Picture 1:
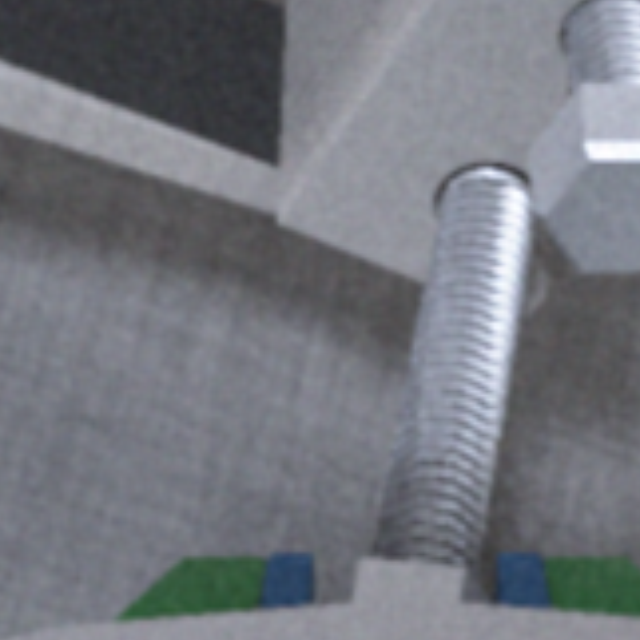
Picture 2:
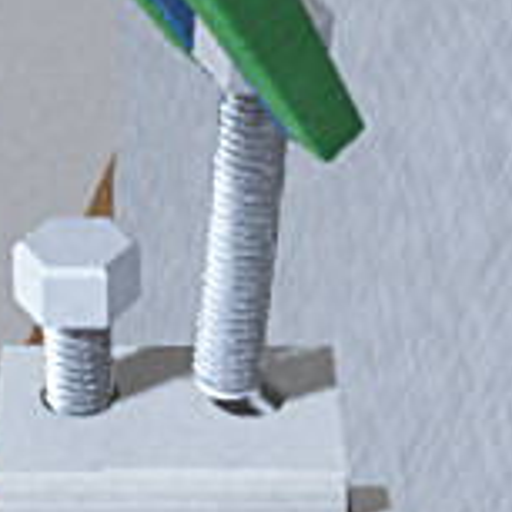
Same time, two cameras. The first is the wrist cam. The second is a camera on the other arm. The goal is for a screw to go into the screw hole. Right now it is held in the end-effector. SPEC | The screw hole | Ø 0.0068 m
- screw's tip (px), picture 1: (490, 203)
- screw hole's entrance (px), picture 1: (487, 203)
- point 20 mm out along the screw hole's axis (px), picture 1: (494, 441)
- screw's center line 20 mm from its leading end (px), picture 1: (446, 443)
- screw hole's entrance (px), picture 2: (248, 394)
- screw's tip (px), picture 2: (227, 377)
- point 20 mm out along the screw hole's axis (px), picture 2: (252, 192)
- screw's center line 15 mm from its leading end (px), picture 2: (242, 239)
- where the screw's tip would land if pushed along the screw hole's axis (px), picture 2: (227, 400)
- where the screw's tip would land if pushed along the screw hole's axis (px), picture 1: (489, 177)
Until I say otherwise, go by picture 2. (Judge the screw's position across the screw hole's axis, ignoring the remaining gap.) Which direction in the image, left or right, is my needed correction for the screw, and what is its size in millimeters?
Right, 1.9 mm
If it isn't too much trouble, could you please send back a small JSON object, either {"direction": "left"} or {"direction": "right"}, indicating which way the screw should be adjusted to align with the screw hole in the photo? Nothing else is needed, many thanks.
{"direction": "right"}
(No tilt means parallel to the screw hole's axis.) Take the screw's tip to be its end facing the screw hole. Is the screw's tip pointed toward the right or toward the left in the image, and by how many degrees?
Toward the left, 4°
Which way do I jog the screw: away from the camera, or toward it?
away
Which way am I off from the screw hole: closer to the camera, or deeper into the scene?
Closer to the camera.
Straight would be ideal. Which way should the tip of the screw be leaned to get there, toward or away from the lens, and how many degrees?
Toward the lens, 7°
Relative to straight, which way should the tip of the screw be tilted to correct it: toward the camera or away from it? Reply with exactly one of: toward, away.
toward
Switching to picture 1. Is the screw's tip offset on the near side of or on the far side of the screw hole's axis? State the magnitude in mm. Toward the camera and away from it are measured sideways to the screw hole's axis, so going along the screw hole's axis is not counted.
near side, 2.1 mm
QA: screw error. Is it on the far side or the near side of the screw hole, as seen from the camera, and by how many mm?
Near side, 2.1 mm
